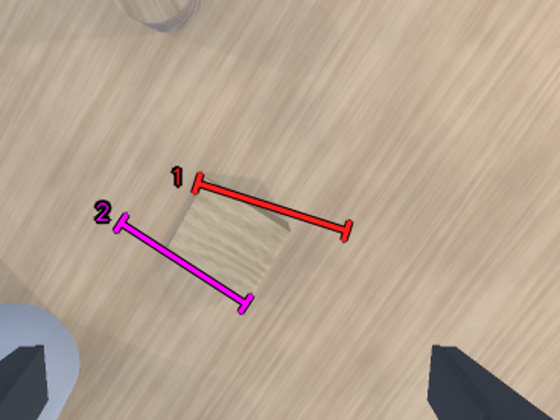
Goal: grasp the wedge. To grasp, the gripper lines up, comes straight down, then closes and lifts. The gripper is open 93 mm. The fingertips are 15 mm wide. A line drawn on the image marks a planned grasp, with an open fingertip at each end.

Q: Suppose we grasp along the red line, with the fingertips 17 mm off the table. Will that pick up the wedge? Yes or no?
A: No
